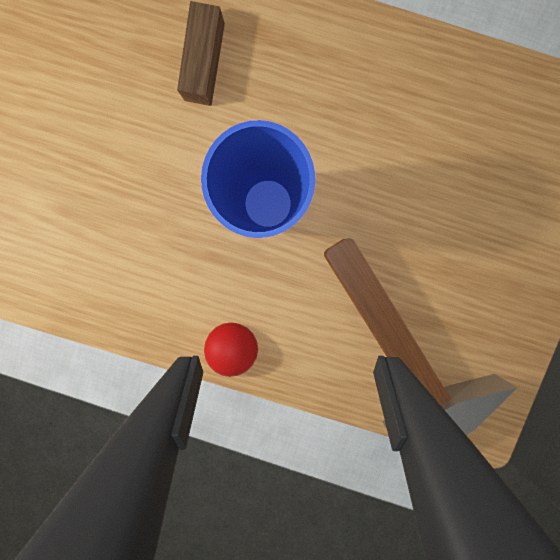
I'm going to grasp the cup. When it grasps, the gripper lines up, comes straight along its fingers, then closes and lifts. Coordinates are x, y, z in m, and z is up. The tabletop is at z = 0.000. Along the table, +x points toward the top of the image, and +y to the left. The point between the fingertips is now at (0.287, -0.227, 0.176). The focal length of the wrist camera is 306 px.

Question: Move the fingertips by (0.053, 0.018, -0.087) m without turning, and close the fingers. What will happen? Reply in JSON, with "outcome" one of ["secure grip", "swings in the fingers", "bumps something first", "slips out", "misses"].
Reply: {"outcome": "slips out"}

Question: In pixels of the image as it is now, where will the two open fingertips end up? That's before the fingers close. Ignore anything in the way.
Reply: (208, 235) and (311, 235)

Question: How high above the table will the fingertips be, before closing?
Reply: 0.089 m

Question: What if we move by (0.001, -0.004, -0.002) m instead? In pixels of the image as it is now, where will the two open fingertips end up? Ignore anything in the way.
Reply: (211, 359) and (383, 359)

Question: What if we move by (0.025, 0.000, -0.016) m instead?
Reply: (209, 295) and (366, 294)

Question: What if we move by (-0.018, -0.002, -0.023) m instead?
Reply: (221, 383) and (365, 383)
